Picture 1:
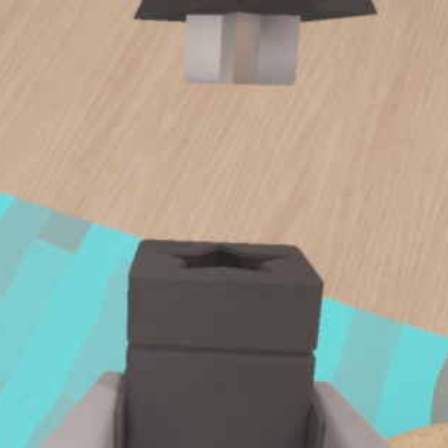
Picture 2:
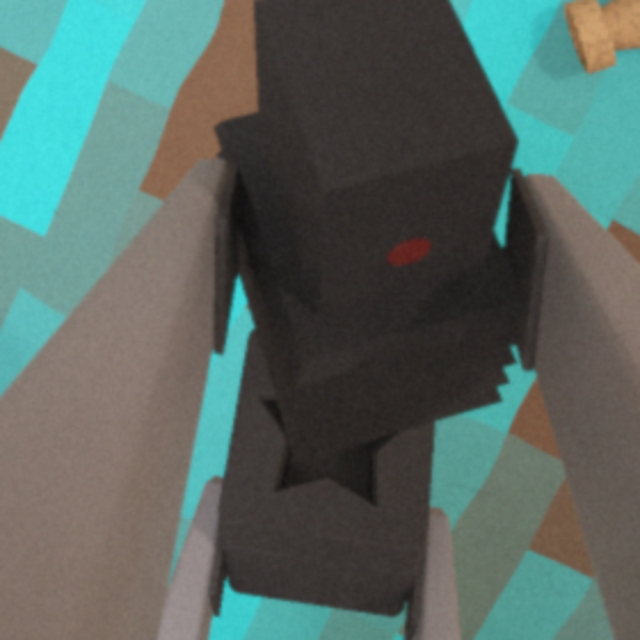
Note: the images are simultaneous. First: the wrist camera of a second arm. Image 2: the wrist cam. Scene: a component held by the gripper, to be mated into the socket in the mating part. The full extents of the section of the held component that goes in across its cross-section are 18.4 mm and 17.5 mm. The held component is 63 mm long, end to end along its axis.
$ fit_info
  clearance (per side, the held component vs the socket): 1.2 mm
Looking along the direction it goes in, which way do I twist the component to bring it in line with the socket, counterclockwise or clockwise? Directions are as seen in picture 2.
Twist it 25° clockwise.
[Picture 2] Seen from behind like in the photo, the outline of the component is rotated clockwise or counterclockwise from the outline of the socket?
counterclockwise
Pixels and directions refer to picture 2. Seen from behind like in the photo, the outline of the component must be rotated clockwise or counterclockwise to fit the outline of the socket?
clockwise
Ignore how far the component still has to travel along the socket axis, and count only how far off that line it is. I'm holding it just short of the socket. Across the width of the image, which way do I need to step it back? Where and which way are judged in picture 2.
To the left.
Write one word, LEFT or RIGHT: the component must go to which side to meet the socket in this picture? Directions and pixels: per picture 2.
LEFT
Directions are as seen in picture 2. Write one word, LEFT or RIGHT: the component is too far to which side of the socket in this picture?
RIGHT
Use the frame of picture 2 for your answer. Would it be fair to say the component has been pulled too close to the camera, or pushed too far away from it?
pushed
